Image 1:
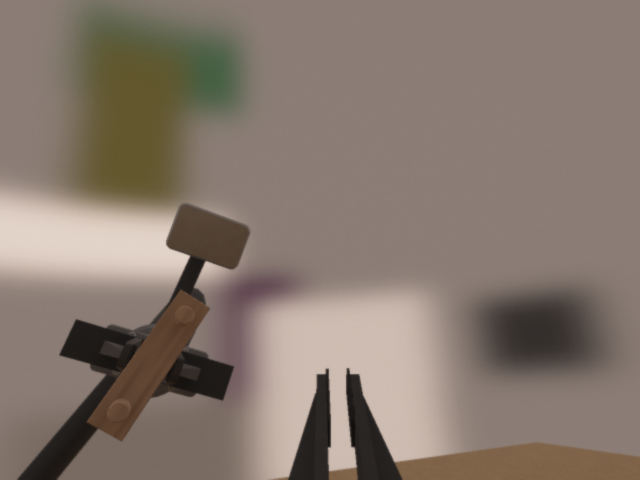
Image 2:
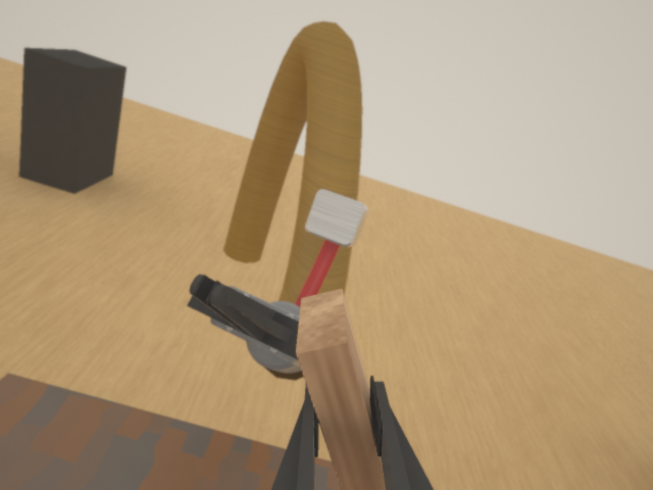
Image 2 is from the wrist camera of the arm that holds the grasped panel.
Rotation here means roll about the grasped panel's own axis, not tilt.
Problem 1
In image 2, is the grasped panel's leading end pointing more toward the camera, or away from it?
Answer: Away

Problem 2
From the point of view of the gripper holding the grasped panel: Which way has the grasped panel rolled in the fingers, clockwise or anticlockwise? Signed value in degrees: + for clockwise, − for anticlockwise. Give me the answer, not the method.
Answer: -14
